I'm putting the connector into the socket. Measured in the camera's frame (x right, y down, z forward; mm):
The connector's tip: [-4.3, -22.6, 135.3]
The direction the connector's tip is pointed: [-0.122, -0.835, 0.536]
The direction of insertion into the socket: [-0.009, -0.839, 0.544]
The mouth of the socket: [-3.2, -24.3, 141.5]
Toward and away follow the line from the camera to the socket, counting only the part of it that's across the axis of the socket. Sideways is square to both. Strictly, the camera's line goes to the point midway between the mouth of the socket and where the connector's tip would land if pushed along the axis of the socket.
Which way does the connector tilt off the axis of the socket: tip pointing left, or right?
Left
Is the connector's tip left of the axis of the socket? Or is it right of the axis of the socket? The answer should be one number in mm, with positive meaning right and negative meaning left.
-1
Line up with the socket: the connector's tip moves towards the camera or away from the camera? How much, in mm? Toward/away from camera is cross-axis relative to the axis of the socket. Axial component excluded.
Away, 4 mm
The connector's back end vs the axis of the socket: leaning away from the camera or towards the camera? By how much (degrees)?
0°
